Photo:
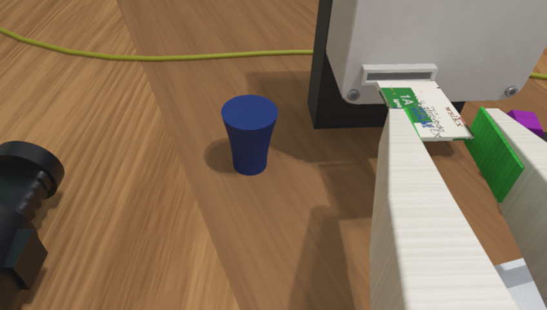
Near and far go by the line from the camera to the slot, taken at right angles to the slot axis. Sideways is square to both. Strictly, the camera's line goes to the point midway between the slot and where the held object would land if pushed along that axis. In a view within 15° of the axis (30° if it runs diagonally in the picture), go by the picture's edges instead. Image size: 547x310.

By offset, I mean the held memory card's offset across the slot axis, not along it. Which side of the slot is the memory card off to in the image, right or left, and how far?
Right, 0.7 mm
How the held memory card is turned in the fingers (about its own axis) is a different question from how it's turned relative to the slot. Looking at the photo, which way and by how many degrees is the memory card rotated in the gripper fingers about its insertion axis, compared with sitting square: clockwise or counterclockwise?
clockwise, 4°
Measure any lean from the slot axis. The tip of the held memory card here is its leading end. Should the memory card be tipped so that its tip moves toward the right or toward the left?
Its tip should move toward the right.
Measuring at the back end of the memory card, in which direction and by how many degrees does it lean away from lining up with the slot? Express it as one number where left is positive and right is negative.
-2°
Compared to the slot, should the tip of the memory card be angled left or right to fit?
Right.
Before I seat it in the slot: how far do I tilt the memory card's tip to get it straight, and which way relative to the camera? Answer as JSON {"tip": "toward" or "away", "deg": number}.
{"tip": "away", "deg": 2}
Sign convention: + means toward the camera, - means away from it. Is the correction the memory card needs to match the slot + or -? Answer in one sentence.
The correction is +.
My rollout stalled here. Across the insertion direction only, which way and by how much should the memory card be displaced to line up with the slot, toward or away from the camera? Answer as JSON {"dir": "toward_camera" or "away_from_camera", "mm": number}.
{"dir": "toward_camera", "mm": 3.4}
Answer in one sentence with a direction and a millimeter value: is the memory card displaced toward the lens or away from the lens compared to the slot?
It is displaced 3.4 mm away from the lens.
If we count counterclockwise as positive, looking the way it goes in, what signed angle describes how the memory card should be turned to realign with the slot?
4°
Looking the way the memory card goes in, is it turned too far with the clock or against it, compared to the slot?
With it
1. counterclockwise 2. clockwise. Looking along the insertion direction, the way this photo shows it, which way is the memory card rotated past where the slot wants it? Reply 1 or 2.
2
